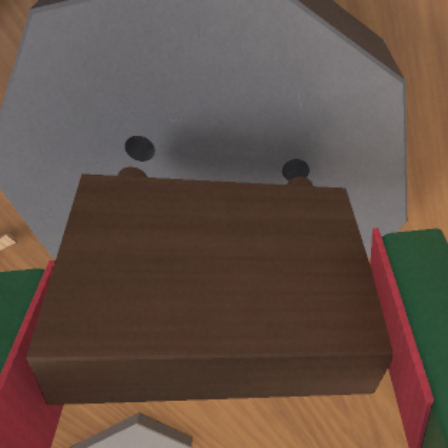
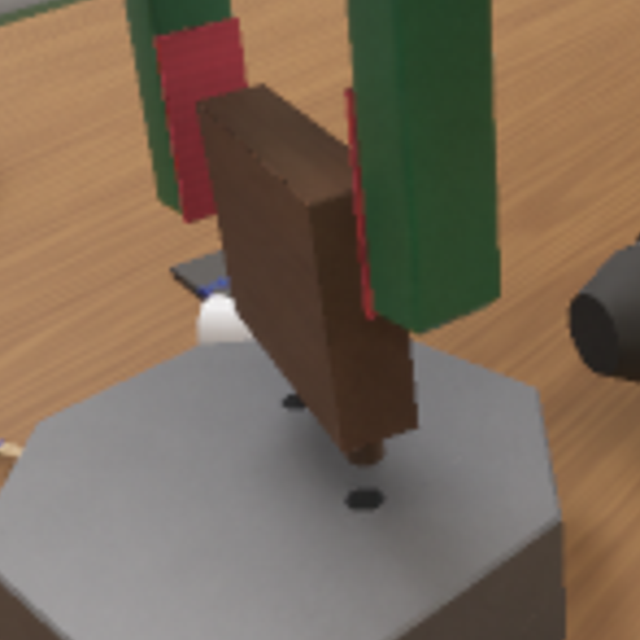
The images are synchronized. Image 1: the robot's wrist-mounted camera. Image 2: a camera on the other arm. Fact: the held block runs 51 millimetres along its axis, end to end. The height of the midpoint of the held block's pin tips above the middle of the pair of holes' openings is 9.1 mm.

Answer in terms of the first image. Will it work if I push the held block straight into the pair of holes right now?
Not yet. Swing the held block's tail end 3° left, pivoting on its leading end. Twist it 3° clockwise, as seen from its tail end. Then guide it straight in.
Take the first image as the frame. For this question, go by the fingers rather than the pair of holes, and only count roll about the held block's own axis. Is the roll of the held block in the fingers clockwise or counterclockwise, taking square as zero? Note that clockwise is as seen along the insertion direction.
clockwise
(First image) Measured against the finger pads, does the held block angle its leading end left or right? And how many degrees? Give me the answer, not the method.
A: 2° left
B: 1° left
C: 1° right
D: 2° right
A
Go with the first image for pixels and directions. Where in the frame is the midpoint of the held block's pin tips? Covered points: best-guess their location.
[218, 182]
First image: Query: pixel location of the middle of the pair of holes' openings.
[220, 160]
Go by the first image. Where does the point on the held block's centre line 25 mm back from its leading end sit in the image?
[220, 261]
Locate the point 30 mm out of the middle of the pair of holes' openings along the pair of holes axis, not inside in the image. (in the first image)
[214, 243]
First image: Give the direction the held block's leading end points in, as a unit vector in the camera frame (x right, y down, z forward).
[-0.12, -0.72, 0.68]
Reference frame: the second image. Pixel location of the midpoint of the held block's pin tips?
[323, 403]
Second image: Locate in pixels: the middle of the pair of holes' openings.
[329, 446]
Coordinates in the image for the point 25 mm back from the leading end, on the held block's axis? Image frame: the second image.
[304, 280]
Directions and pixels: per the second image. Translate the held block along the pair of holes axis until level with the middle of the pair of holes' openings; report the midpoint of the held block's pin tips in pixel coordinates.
[329, 446]
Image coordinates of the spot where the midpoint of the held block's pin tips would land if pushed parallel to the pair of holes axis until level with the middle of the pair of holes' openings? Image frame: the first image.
[220, 160]
